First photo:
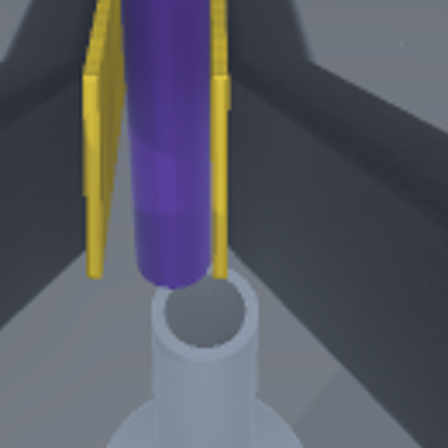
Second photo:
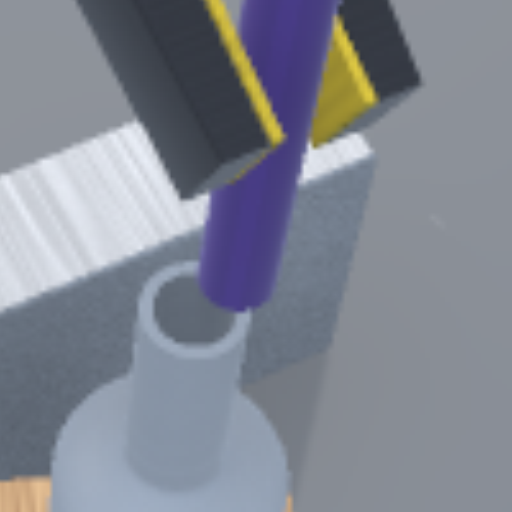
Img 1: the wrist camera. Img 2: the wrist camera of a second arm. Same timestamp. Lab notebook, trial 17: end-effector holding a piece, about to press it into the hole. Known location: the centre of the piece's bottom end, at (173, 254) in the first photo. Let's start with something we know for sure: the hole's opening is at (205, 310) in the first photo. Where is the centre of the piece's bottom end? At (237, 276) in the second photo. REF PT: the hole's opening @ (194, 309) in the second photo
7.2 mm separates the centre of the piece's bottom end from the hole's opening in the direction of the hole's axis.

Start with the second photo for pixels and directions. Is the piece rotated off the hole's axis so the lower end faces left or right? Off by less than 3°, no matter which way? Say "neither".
neither

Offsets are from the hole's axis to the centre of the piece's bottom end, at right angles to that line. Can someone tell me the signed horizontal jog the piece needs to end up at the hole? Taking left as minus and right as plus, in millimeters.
-3.8 mm

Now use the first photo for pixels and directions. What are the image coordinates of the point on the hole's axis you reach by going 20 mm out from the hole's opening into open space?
(205, 192)

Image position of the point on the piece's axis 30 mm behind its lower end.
(167, 57)

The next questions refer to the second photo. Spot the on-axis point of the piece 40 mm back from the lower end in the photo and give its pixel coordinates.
(281, 46)

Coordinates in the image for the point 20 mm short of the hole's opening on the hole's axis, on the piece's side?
(209, 207)

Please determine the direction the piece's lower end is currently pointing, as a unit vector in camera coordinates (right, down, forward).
[-0.01, 0.56, 0.83]

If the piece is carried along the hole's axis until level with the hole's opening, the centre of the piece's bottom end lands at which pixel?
(230, 311)

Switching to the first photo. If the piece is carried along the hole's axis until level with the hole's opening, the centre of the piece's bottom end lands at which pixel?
(174, 295)

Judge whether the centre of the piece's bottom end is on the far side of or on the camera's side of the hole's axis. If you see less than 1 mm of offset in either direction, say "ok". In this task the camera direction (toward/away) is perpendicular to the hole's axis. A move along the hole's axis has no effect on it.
Far side

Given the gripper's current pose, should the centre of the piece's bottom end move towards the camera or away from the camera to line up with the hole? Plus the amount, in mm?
Towards, 1.9 mm
